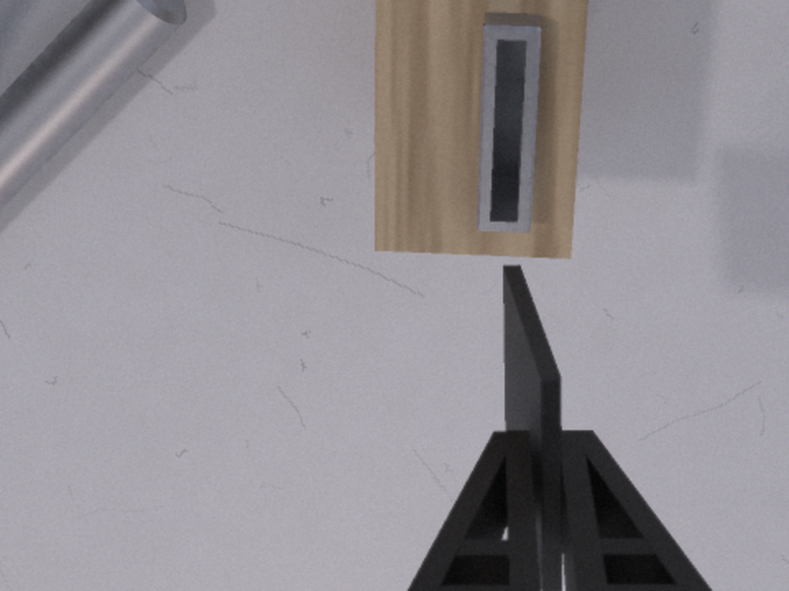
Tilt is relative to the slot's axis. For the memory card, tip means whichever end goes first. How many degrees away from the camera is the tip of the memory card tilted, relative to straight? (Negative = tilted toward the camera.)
10°

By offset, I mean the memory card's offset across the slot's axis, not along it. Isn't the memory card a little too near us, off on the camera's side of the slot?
No

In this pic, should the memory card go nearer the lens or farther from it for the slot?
Nearer

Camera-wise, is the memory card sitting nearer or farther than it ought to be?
farther

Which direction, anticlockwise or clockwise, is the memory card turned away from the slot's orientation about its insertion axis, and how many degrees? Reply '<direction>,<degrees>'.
anticlockwise,2

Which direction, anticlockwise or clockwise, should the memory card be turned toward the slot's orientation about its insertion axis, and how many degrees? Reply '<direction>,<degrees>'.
clockwise,2

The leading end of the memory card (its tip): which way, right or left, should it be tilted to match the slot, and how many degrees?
Right, 7°

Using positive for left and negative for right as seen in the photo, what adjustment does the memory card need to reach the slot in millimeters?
+1.0 mm
